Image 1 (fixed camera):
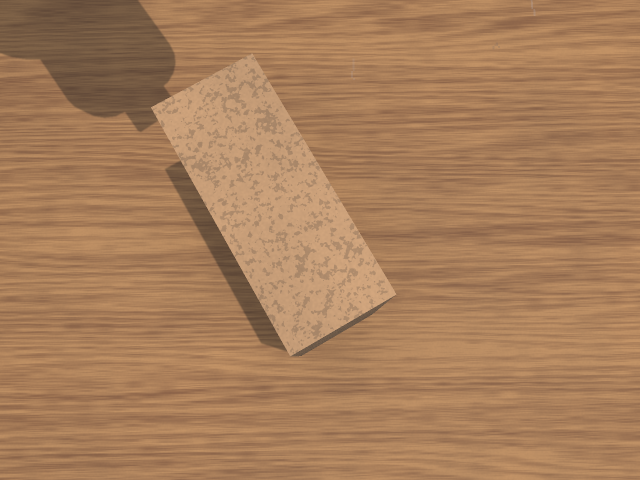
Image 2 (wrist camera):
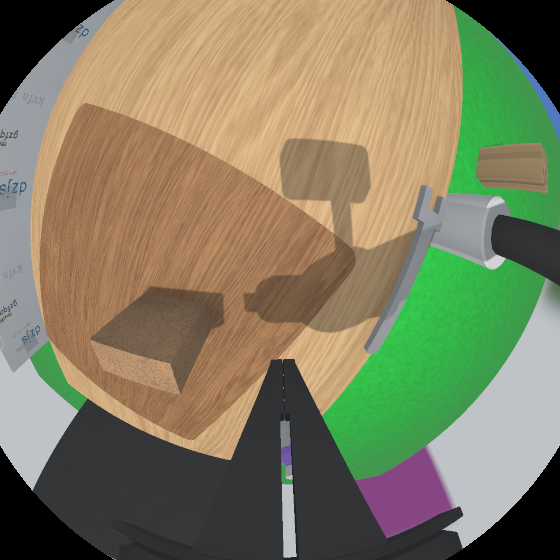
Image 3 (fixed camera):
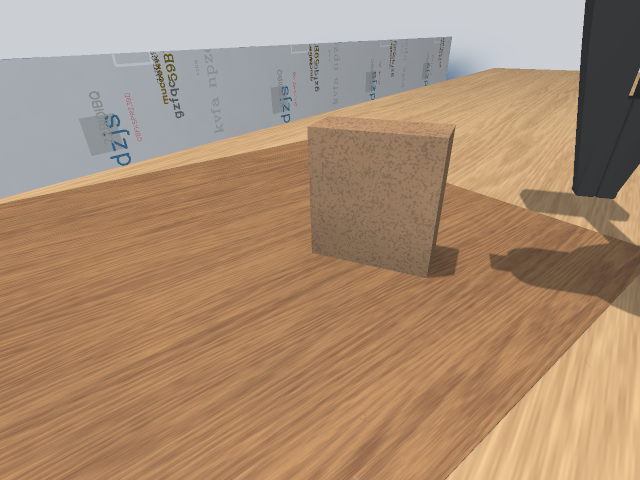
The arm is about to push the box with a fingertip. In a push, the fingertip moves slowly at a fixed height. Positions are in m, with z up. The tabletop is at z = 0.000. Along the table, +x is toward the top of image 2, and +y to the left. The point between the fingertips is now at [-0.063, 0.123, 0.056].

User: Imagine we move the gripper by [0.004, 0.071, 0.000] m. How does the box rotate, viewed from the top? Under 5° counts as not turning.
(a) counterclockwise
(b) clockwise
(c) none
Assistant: c

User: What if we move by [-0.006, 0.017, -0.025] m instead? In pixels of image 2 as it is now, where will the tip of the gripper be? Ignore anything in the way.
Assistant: [260, 347]

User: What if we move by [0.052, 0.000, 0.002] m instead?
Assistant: [283, 296]

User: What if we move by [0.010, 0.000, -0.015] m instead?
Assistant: [282, 338]

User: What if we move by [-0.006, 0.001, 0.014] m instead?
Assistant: [282, 384]

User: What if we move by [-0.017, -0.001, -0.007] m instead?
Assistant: [283, 373]

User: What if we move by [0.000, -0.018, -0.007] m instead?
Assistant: [307, 355]

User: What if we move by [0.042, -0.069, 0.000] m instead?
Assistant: [390, 306]

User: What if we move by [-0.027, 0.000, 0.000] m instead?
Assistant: [282, 388]
